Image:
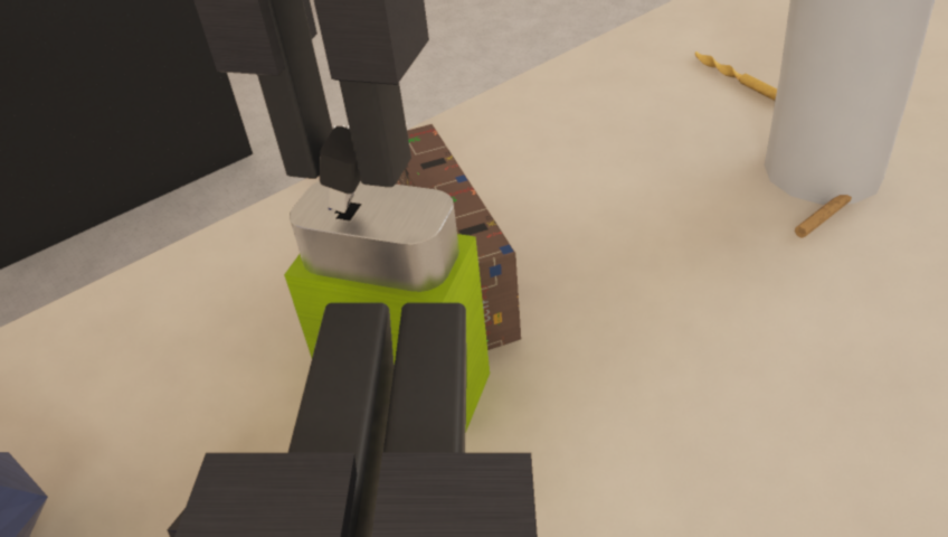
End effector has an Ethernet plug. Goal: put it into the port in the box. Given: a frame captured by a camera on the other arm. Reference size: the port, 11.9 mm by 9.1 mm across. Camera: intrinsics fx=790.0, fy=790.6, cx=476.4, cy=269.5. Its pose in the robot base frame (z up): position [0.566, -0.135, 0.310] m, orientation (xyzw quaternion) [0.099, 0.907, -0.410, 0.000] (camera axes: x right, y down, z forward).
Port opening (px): [348, 211]
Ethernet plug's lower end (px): [342, 200]
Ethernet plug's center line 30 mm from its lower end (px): [344, 148]
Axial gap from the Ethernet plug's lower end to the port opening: 6 mm
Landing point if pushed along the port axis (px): [345, 213]
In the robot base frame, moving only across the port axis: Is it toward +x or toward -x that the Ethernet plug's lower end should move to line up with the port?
-x
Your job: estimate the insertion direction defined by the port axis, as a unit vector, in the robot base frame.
[0.00, 0.00, -1.00]
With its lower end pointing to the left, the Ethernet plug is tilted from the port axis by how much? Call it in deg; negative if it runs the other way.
11
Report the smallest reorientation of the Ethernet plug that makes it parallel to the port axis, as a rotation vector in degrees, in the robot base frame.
[15, 12, 0]
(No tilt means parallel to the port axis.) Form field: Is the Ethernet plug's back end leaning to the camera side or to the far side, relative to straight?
The back end leans 16° to the camera side.
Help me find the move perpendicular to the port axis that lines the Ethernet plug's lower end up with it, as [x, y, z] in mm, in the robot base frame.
[-1.5, -0.7, 0.0]
